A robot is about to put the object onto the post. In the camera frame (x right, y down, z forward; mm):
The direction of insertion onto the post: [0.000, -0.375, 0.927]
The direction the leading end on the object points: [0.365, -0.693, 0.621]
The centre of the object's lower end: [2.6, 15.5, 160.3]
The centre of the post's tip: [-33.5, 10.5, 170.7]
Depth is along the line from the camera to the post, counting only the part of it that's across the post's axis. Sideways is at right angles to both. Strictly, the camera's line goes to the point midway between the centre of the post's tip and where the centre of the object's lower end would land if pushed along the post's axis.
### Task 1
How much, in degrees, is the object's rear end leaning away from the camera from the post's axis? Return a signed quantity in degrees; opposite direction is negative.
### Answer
30
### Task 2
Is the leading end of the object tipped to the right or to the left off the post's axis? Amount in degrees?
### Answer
Right, 16°
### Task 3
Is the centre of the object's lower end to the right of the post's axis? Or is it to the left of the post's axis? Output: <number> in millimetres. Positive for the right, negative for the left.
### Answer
35
